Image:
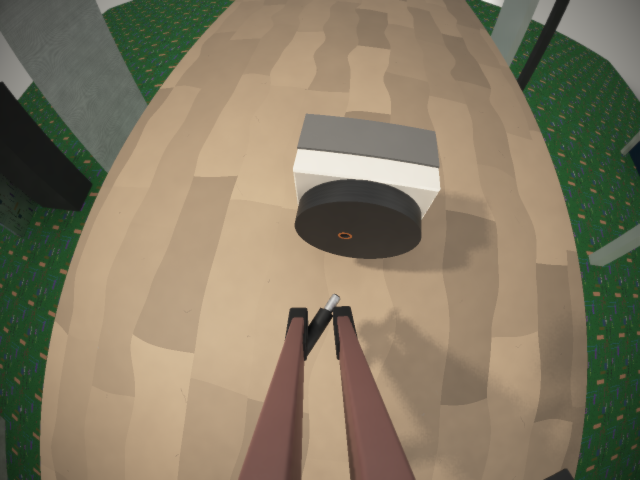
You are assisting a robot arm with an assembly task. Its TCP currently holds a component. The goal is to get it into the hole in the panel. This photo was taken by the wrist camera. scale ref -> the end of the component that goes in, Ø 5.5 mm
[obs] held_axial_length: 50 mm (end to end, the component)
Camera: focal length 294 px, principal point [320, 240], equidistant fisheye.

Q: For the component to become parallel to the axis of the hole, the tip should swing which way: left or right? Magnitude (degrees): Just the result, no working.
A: Left, 24°
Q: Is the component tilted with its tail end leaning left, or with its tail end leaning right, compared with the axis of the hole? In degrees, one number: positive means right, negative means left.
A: -24
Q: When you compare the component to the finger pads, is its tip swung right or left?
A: Right
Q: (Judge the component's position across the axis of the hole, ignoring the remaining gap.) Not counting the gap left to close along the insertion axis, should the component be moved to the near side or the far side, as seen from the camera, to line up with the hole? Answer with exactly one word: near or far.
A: near
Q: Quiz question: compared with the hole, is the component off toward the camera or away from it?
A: Away from it
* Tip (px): [337, 295]
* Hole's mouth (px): [344, 235]
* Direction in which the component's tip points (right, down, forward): [0.53, -0.78, 0.34]
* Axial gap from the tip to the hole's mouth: 35.5 mm
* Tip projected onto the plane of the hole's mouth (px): [344, 238]
